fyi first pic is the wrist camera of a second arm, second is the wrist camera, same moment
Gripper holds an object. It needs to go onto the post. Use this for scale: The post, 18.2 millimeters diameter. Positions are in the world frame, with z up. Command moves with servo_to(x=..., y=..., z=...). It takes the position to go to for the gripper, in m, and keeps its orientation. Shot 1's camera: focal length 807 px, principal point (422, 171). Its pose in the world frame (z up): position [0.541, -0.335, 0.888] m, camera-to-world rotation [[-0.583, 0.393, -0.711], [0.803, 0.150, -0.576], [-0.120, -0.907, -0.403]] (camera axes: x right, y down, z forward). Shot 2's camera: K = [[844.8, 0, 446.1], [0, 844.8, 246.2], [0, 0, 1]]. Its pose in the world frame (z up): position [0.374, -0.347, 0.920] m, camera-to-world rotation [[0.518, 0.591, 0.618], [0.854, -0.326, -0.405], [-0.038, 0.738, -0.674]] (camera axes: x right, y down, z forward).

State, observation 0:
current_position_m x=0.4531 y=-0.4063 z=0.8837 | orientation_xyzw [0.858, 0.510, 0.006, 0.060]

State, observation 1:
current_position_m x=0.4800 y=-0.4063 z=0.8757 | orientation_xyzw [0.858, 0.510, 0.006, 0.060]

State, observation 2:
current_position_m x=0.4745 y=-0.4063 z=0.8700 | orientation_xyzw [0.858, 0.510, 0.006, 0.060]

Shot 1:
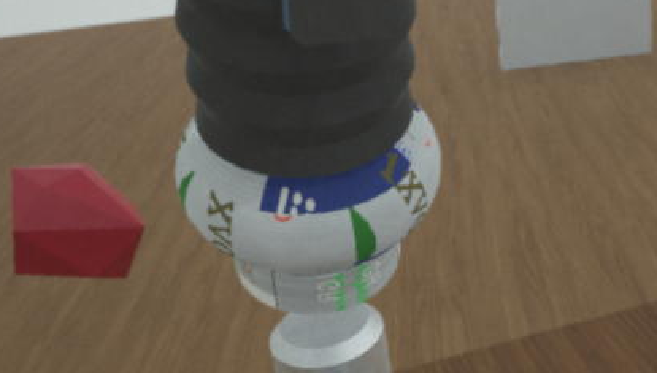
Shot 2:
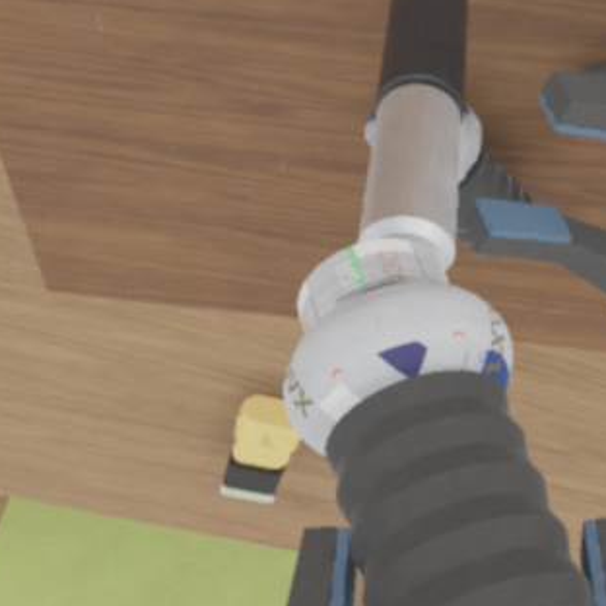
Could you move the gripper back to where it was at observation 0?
servo_to(x=0.4531, y=-0.4063, z=0.8837)
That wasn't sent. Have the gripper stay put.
servo_to(x=0.4745, y=-0.4063, z=0.8700)
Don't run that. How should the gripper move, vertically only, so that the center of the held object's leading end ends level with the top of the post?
servo_to(x=0.4745, y=-0.4063, z=0.8602)
